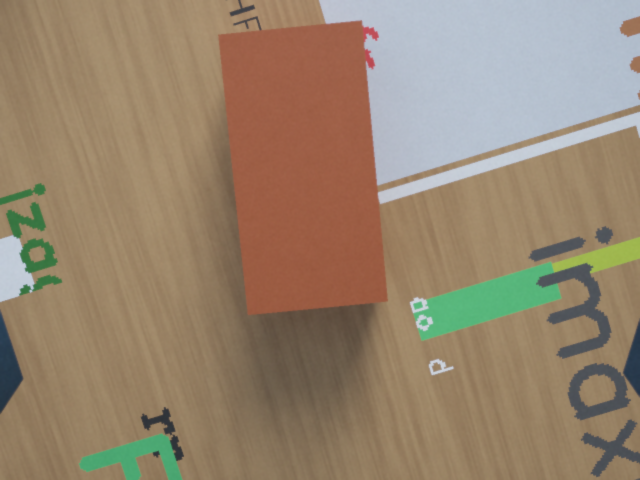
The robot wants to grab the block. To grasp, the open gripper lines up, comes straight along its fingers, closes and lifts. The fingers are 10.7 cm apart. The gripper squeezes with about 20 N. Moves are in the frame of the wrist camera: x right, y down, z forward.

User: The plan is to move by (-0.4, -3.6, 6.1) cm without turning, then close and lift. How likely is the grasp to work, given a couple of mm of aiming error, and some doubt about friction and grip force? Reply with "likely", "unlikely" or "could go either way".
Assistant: likely

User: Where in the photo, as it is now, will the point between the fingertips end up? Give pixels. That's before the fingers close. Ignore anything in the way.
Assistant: (308, 169)
